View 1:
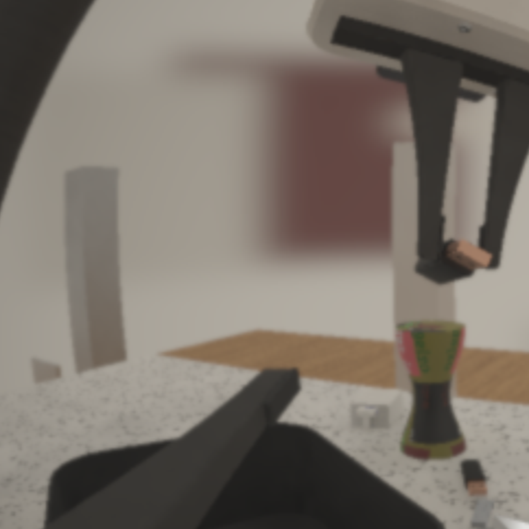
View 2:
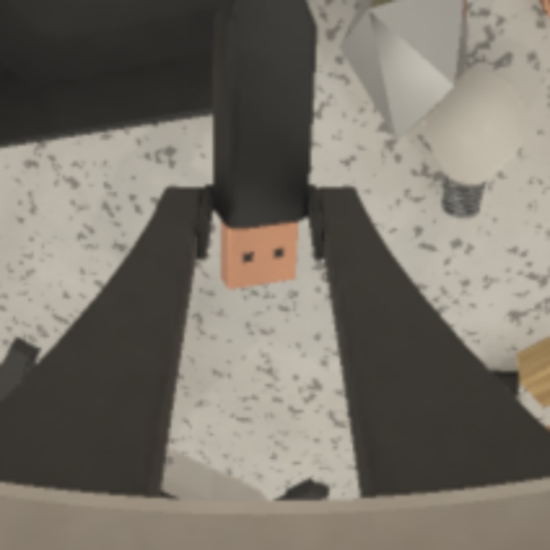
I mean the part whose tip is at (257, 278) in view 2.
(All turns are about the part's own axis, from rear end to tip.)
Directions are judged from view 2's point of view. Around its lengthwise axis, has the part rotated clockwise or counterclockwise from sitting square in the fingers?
Counterclockwise
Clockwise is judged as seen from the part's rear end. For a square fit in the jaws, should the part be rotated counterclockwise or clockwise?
Clockwise
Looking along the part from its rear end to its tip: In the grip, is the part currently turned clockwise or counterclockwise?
Counterclockwise
